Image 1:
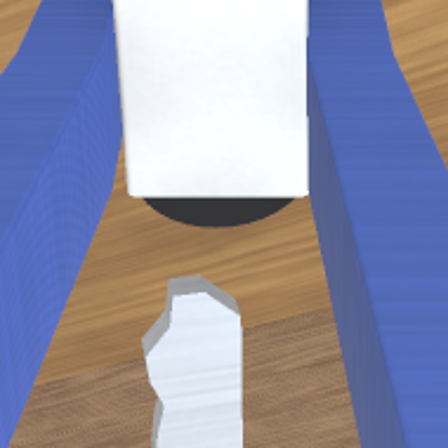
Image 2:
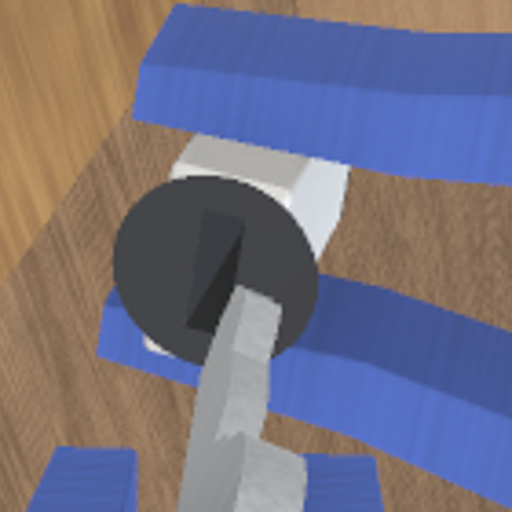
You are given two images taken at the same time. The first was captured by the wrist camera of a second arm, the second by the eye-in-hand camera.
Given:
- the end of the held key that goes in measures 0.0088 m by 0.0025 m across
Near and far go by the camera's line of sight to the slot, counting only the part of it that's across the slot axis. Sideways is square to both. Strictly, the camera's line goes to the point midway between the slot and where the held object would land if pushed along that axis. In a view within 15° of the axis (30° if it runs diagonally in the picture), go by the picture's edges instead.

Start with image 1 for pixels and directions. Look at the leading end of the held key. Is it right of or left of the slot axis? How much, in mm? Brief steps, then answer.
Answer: Tip at (186, 285), slot at (221, 164)
Gap along the axis ≈ 9.6 mm
Pushed straight in, it lands at (181, 199)
Its miss has a component of 41.9 px left
Scale that way ≈ 12.22 px/mm
Offset = 41.9 / 12.22 = 3.4 mm
Answer: Left, 3.4 mm
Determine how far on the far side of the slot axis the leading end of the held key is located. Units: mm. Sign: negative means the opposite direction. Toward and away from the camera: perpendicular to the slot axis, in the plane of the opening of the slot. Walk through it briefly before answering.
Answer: Image 1: tip at (186, 285), slot at (221, 164)
Image 2: tip at (246, 308), slot at (214, 273)
Let g be the gap along the axis, d the offset away from image 1's camera, and s the offset to the right in image 1
s ≈ -3.4 mm
In image 1 it looks 9.7 mm out along the axis: 0.75 g - 0.66 d - 0.01 s = 9.7
In image 2 it looks 2.9 mm across the axis (right is positive): -0.97 d + 0.22 s = 2.9
Solving: g = 9.6 mm, d = -3.8 mm
Answer: -3.8
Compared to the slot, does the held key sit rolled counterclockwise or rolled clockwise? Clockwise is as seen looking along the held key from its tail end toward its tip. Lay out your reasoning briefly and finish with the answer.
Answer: Across its tip, its midline runs from (170, 287) to (201, 283)
Matched to the slot, that would run from (170, 285) to (202, 285)
So it's rolled about 14° clockwise
Answer: Clockwise
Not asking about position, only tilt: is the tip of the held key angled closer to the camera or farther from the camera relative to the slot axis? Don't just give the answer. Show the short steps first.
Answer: Tip at (186, 285)
10 mm back along its center line: (188, 384)
If it were straight, that would be at (191, 369)
The difference has a component of 15.5 px closer to the camera
At about 9.13 px/mm, that's 15.5 / 9.13 = 1.7 mm
Its tail end leans asin(1.7 / 10) = 10° that way, so its tip points farther from the camera
Answer: Farther
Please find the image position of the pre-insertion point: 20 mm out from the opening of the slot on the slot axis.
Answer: (228, 336)
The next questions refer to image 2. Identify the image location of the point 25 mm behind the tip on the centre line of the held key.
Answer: (217, 505)
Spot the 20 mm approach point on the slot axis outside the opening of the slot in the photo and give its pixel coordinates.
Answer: (136, 404)
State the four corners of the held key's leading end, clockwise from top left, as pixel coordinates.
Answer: (237, 284), (271, 298), (255, 331), (221, 317)
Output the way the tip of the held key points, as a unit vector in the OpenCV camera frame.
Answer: [0.02, -0.41, 0.91]
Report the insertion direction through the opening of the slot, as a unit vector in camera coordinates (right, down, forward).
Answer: [0.19, -0.39, 0.90]
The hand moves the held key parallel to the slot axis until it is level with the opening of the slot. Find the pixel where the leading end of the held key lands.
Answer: (279, 249)
